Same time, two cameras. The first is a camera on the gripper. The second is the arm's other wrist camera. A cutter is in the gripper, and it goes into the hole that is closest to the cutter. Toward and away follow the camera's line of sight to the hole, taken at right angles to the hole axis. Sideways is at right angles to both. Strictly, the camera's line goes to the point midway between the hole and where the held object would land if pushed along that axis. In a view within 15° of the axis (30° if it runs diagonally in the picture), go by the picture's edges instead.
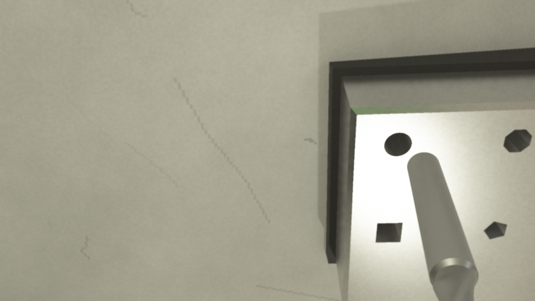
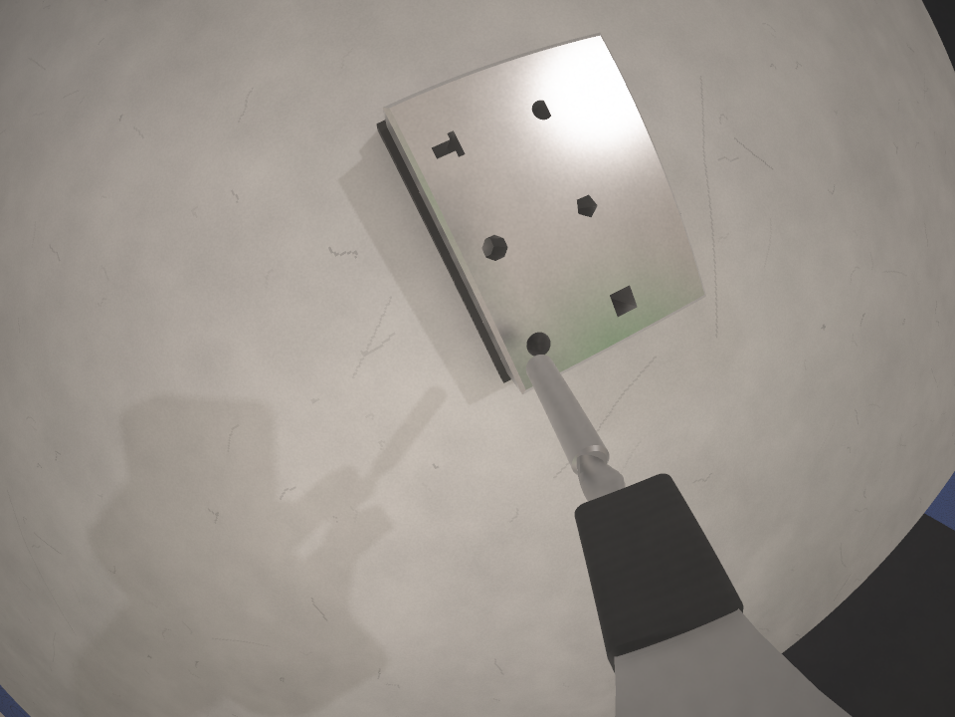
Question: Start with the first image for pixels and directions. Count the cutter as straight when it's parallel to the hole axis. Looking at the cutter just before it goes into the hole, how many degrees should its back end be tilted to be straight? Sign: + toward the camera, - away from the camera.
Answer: -8°
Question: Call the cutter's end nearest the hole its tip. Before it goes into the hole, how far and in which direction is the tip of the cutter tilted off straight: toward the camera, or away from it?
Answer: 8° away from the camera
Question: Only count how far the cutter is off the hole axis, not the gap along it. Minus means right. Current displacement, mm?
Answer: -3 mm
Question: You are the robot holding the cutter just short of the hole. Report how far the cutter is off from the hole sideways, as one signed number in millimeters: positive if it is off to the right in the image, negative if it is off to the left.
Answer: +3 mm
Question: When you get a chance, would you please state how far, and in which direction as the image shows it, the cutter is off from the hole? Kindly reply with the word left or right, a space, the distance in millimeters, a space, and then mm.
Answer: right 3 mm
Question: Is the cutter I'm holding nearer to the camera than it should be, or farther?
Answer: It's nearer than it should be.
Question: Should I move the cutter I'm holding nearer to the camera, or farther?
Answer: I should move it farther.
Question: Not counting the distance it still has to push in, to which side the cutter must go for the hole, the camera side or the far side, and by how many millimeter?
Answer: To the far side, 3 mm.
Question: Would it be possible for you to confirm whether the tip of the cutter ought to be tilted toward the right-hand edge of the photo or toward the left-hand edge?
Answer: It ought to be tilted toward the left-hand edge.
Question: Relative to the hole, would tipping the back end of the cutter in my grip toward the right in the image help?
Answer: Yes
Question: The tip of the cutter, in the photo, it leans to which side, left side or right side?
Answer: right
